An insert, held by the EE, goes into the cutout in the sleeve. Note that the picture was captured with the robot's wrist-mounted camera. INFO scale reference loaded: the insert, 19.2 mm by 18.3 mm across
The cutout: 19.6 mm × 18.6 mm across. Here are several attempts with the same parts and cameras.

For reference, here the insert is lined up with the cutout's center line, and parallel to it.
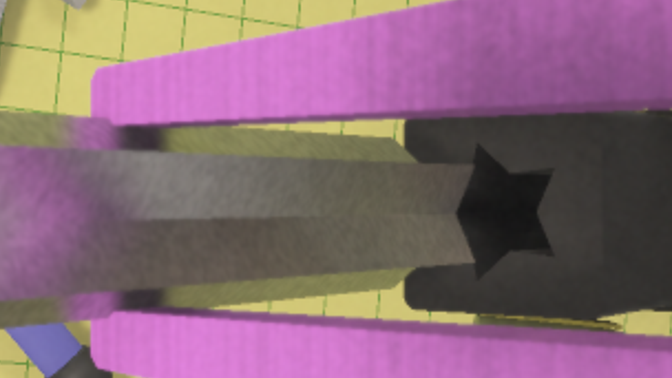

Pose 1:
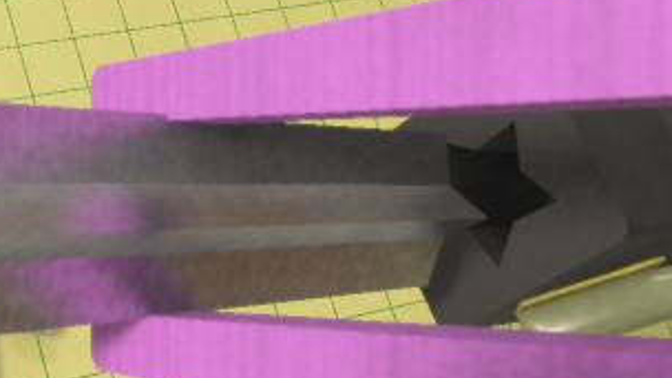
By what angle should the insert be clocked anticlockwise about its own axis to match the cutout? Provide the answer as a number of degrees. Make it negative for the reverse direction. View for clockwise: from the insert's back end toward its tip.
1.2
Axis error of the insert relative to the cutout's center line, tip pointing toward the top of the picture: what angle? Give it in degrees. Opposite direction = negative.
0.3
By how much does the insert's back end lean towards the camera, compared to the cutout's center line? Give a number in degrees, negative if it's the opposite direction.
0.2
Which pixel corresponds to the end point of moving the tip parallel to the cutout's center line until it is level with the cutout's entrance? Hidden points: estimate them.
[463, 206]

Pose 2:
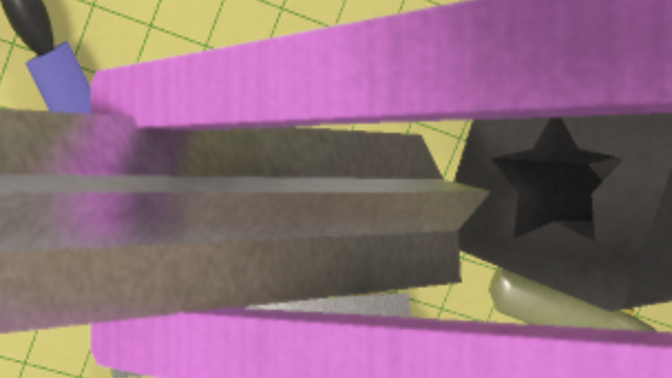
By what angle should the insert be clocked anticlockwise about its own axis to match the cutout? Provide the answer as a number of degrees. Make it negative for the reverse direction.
0.3
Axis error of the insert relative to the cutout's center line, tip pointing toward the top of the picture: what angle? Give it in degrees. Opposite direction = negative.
0.4
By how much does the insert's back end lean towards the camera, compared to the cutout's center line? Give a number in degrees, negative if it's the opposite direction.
-0.5
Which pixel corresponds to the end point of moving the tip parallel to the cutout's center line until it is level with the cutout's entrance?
[522, 213]

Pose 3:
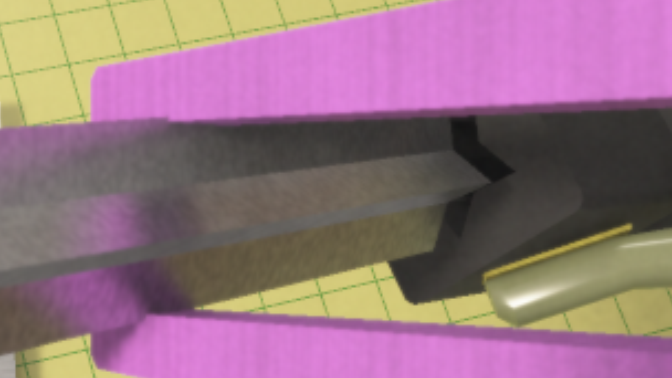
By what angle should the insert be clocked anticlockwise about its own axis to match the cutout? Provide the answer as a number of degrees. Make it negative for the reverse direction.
2.1
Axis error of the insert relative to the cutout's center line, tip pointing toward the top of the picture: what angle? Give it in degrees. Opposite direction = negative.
3.0
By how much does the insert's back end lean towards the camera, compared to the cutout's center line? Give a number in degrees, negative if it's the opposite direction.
3.3
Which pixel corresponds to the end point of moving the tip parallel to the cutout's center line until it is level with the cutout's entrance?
[461, 169]

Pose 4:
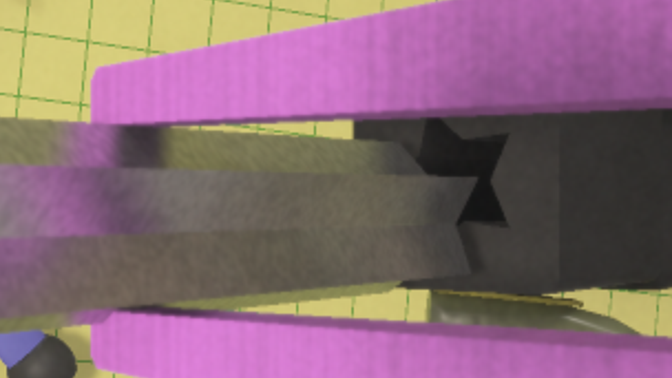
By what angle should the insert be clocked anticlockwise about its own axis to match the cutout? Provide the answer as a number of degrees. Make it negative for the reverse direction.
4.6
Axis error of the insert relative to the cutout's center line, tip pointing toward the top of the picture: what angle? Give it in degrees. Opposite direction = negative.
0.0
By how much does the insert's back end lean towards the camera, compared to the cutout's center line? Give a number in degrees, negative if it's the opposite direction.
0.0
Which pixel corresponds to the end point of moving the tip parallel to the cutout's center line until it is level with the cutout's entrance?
[448, 219]

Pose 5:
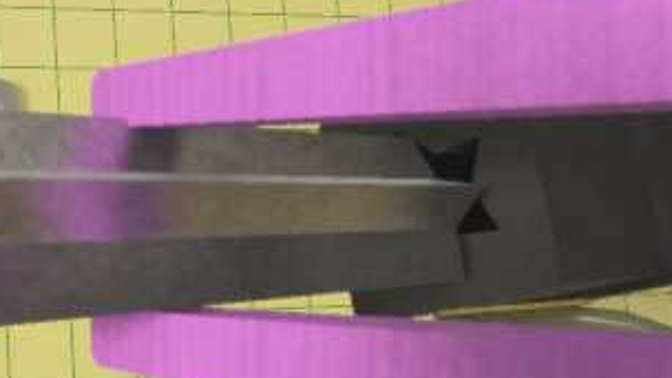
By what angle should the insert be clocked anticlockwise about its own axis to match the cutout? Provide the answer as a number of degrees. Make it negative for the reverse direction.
25.5
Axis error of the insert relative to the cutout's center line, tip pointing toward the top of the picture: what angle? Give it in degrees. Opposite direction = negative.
0.0
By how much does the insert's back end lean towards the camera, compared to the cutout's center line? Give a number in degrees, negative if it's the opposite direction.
-0.2
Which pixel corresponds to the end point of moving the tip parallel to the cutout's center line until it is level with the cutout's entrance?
[435, 217]

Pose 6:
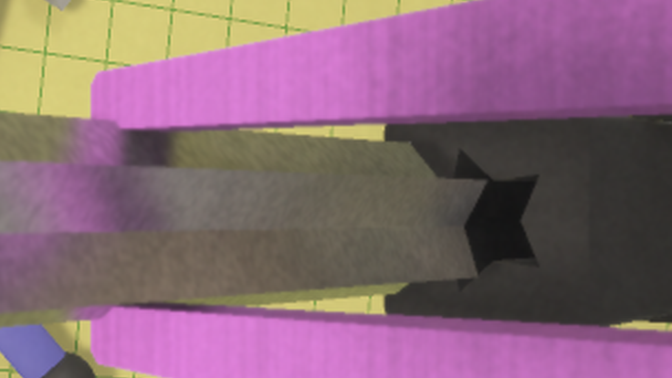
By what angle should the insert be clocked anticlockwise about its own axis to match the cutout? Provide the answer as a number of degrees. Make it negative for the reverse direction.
5.8
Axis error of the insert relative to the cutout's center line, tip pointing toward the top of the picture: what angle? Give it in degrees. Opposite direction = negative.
-0.5
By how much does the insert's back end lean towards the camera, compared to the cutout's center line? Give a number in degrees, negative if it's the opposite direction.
-1.4
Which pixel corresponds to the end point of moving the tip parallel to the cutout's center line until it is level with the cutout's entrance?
[480, 219]

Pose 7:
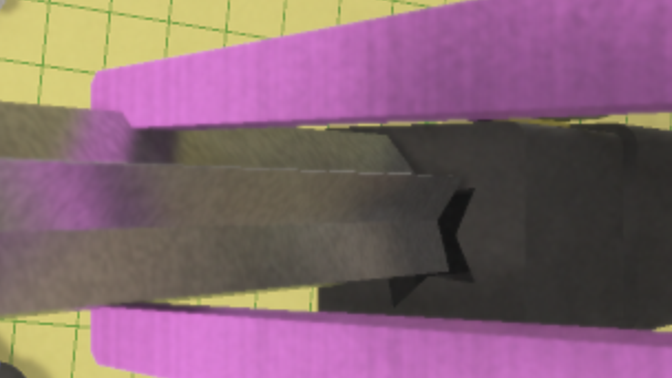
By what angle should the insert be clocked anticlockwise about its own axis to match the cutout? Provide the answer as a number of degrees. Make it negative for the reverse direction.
9.3
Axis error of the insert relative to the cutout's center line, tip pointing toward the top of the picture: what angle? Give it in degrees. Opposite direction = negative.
-0.1
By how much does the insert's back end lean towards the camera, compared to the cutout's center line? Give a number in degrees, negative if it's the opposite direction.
0.9
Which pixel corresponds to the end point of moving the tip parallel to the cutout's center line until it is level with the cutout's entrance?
[415, 212]
